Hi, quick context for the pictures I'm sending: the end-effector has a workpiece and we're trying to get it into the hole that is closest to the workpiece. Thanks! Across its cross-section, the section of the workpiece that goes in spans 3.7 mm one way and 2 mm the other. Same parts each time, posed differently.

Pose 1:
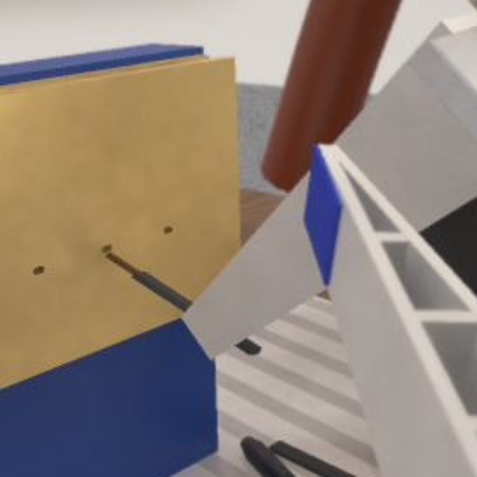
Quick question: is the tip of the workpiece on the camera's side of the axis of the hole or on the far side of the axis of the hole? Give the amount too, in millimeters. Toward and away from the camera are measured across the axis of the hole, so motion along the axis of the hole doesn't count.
far side, 1.1 mm

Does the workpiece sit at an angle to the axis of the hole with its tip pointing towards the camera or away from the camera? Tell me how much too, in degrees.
towards, 17°

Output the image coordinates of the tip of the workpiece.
(109, 255)

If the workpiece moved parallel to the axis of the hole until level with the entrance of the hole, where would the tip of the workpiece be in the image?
(107, 254)

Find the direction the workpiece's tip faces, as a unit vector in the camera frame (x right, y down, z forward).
[-0.72, -0.42, 0.55]

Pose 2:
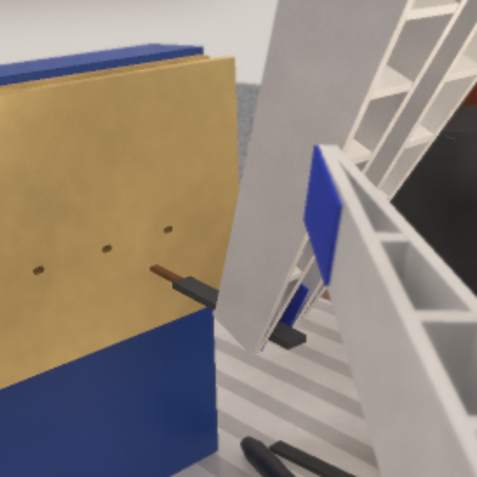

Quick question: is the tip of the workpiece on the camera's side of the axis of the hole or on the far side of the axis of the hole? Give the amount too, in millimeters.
far side, 0.5 mm

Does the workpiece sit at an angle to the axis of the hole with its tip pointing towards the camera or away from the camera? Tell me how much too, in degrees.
0°

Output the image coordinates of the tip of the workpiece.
(154, 267)

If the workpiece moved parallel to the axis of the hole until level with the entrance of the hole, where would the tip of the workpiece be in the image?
(107, 252)

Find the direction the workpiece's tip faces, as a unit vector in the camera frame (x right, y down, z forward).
[-0.59, -0.23, 0.77]
